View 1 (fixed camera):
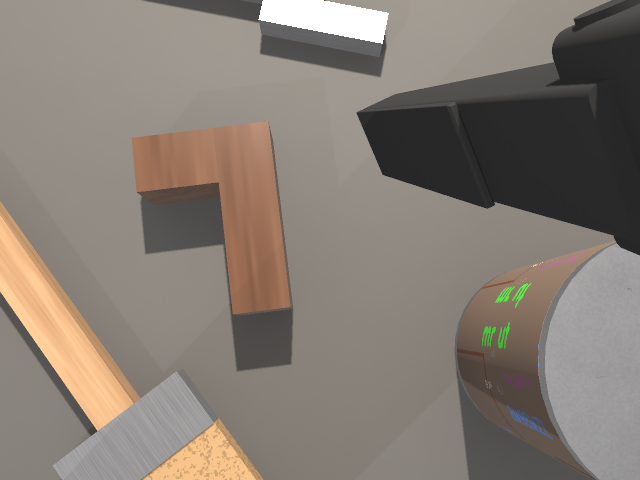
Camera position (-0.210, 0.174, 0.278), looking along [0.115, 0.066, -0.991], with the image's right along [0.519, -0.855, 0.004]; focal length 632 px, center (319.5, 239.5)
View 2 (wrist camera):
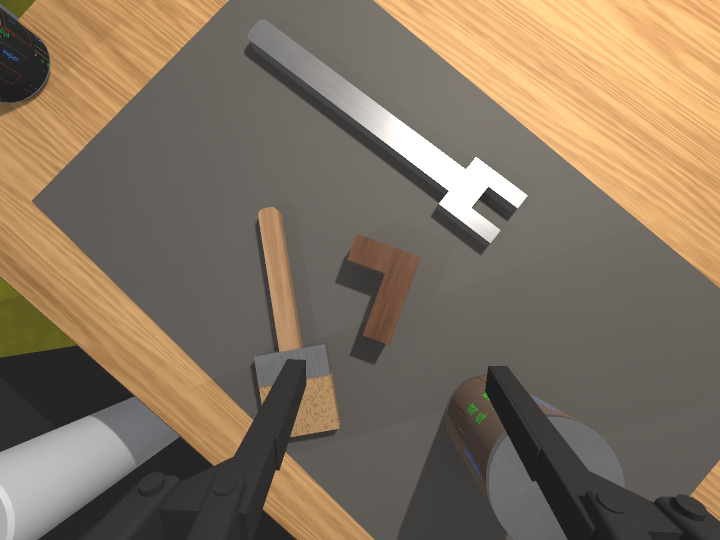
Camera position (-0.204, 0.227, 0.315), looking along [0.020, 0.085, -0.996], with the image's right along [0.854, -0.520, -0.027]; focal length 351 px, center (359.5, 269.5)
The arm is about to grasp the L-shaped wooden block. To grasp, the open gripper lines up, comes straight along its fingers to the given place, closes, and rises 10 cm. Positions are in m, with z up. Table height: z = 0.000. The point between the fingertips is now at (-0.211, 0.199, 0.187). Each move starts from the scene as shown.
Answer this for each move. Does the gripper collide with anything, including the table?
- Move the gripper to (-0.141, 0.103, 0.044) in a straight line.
Yes
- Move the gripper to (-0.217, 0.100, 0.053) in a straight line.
Yes
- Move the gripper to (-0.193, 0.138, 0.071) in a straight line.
Yes
